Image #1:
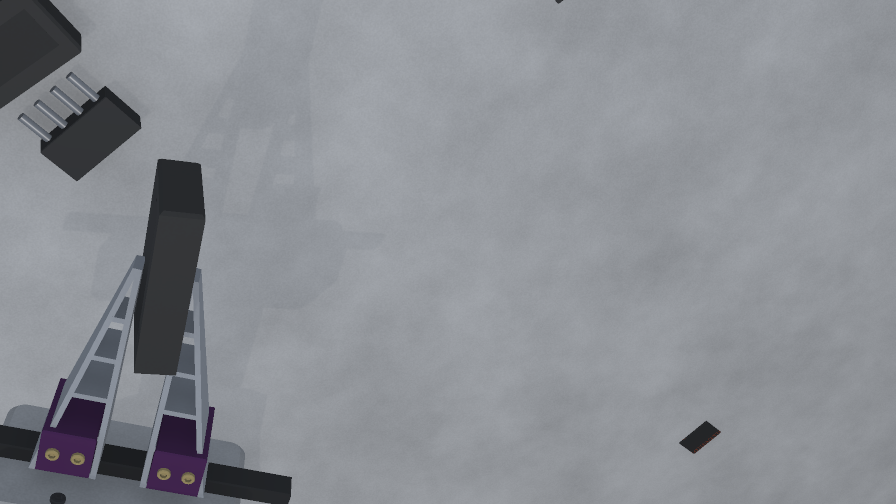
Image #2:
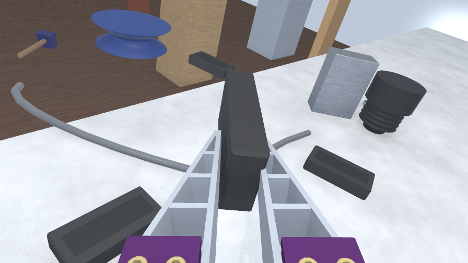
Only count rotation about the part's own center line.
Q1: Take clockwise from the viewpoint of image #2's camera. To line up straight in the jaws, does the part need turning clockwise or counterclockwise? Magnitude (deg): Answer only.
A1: counterclockwise, 9.4 degrees

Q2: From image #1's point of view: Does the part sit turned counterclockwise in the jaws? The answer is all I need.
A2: yes

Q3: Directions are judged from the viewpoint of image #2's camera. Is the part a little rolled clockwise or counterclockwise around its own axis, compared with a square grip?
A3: clockwise
